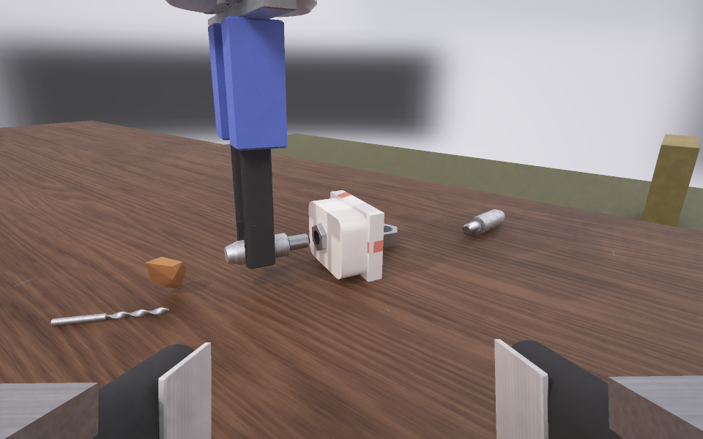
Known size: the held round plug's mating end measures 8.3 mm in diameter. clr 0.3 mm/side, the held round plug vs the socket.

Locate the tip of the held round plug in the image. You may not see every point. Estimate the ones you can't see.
(308, 240)

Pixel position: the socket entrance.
(316, 237)

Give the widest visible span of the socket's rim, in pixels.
15

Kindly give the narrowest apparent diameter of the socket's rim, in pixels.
5

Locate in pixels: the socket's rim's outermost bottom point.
(317, 244)

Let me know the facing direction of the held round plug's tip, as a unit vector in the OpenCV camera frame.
[0.88, -0.15, 0.45]

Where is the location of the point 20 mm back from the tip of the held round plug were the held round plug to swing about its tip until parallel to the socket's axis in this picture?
(275, 246)

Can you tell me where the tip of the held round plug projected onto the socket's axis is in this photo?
(308, 239)

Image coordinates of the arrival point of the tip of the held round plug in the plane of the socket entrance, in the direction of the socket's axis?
(316, 238)
